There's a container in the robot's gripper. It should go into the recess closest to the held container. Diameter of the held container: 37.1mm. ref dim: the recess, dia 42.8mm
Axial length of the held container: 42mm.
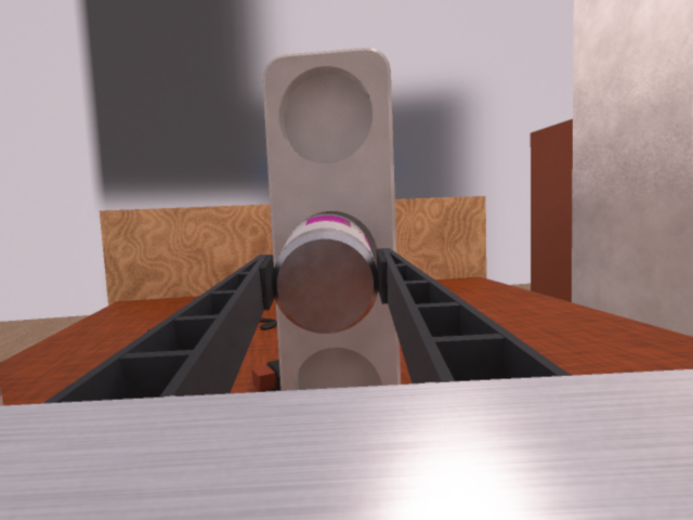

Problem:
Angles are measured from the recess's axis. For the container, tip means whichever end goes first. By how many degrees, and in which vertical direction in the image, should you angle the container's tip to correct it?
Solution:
9° down
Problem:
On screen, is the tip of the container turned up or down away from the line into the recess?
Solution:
up
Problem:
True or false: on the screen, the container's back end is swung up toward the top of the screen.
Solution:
False
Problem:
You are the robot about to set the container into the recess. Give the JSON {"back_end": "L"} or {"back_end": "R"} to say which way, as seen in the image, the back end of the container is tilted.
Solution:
{"back_end": "R"}
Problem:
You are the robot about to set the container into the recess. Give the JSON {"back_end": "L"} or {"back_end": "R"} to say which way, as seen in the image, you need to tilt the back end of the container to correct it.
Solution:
{"back_end": "L"}
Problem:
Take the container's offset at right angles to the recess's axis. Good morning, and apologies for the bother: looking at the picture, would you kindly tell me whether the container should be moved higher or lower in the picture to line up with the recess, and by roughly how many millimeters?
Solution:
Lower, by 2 mm
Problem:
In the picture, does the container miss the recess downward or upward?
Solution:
It misses upward in the picture.
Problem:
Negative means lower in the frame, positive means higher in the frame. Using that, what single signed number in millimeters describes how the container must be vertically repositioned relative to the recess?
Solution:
-2 mm
